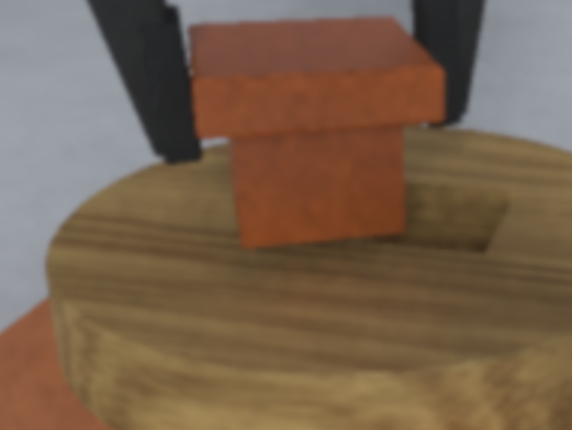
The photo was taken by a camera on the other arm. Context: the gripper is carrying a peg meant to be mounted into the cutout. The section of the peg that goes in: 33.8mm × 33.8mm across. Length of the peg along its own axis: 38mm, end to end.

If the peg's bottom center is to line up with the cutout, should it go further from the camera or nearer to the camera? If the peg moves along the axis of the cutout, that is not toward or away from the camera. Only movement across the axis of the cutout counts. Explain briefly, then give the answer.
Bottom at [314, 209], cutout at [424, 213]
Gap along the axis ≈ 6.6 mm
Pushed straight in, it lands at [316, 236]
Its miss has a component of 19.2 px nearer to the camera
Scale that way ≈ 1.71 px/mm
Offset = 19.2 / 1.71 = 11.2 mm
Answer: Further
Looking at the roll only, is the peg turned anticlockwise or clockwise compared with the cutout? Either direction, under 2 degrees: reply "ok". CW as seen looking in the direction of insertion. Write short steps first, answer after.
Across its bottom, its midline runs from [236, 217] to [389, 202]
Matched to the cutout, that would run from [243, 202] to [387, 217]
So it's rolled about 28° anticlockwise
Answer: Anticlockwise
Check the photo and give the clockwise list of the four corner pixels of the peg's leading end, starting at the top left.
[231, 189], [376, 176], [404, 232], [241, 248]
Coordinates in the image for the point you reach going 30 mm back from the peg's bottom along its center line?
[308, 80]
